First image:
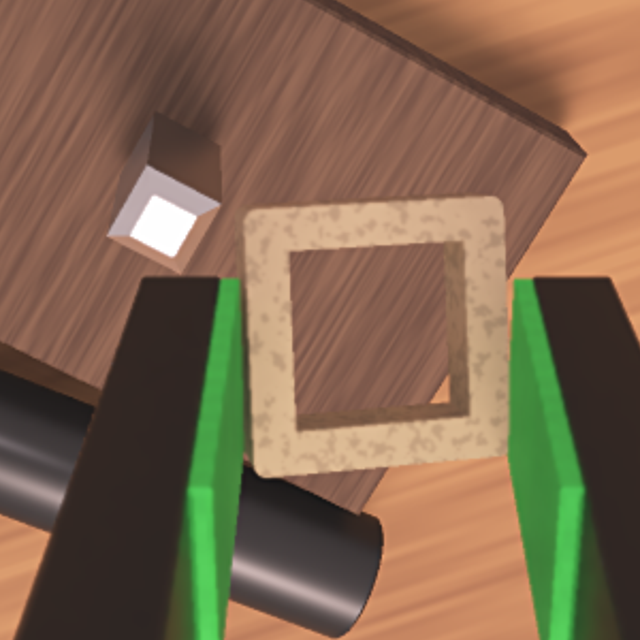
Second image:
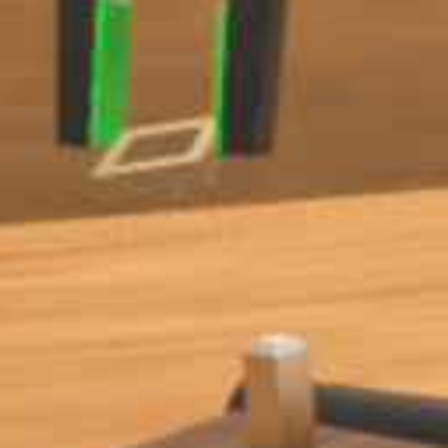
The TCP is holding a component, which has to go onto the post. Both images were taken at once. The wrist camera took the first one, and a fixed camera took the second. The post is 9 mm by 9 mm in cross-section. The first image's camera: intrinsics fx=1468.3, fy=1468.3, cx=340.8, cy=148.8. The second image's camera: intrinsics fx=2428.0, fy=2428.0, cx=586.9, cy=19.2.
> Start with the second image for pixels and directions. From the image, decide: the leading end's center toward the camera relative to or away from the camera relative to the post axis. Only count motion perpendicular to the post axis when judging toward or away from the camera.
Away

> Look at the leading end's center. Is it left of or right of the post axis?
Left

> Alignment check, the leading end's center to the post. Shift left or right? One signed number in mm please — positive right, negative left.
18

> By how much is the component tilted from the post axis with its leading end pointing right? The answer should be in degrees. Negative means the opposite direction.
10.7

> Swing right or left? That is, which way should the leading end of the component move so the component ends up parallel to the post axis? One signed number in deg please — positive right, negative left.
-10.7

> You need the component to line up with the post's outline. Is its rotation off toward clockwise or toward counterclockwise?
It's off toward counterclockwise.

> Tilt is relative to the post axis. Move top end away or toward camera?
away

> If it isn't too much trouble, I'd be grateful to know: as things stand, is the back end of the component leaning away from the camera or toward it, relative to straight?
Toward
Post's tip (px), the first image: [163, 226]
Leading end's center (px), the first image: [364, 323]
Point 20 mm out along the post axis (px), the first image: [155, 295]
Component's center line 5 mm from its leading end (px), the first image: [377, 332]
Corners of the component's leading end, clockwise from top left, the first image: [233, 204], [480, 191], [489, 438], [244, 460]
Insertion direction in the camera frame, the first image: [-0.08, -0.27, 0.96]
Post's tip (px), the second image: [275, 339]
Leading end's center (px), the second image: [168, 175]
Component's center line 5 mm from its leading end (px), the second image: [161, 151]
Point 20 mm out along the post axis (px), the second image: [268, 235]
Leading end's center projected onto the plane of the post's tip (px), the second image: [180, 342]
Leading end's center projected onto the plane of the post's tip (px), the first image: [334, 208]

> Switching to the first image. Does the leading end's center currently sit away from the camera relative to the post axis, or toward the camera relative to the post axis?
Toward

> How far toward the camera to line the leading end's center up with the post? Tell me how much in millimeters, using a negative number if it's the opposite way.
-1
